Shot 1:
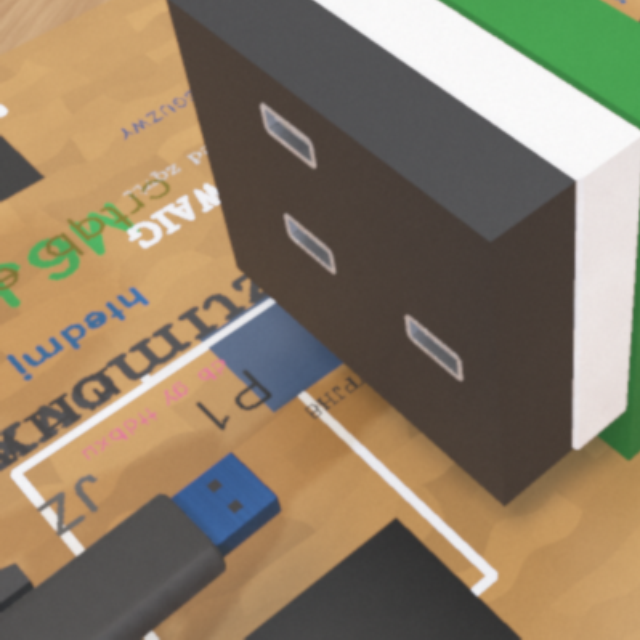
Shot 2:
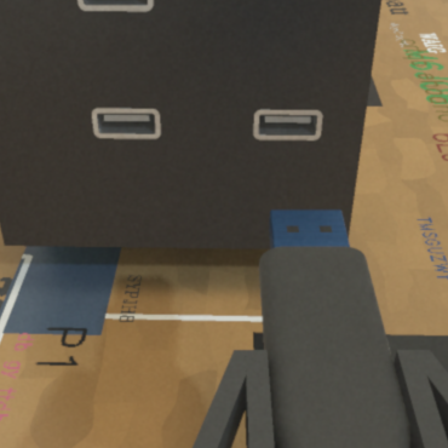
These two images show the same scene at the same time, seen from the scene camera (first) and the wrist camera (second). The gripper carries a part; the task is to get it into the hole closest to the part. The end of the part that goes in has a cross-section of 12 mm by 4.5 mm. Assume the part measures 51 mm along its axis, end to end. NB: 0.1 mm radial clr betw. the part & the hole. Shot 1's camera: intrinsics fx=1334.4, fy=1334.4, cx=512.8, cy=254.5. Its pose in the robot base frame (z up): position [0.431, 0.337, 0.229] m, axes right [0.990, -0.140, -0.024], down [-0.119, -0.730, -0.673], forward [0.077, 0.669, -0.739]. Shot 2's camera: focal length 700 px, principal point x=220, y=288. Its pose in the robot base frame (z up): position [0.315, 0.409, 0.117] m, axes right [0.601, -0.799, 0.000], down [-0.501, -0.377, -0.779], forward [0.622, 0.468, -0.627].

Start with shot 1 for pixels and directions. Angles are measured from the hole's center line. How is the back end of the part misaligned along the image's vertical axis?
Tilted down
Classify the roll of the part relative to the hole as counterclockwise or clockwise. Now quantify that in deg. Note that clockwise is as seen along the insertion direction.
0 degrees
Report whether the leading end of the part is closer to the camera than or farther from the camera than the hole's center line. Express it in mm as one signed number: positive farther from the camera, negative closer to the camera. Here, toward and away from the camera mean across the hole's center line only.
-1.1
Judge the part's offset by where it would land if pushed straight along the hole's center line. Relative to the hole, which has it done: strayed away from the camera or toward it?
toward
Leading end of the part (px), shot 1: x=256, y=480
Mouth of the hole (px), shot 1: x=433, y=347
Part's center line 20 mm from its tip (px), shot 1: x=151, y=563
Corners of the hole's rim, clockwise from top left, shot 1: x=409, y=318, x=457, y=359, x=458, y=376, x=411, y=336
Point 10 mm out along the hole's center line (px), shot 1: x=389, y=380
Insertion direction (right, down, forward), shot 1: [0.72, -0.52, 0.45]
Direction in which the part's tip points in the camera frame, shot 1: [0.71, -0.55, 0.45]
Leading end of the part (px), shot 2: x=304, y=220
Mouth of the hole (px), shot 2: x=287, y=125
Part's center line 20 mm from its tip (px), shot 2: x=317, y=297
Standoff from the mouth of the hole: 37.8 mm
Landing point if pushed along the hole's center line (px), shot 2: x=291, y=121
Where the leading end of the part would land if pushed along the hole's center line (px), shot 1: x=436, y=347
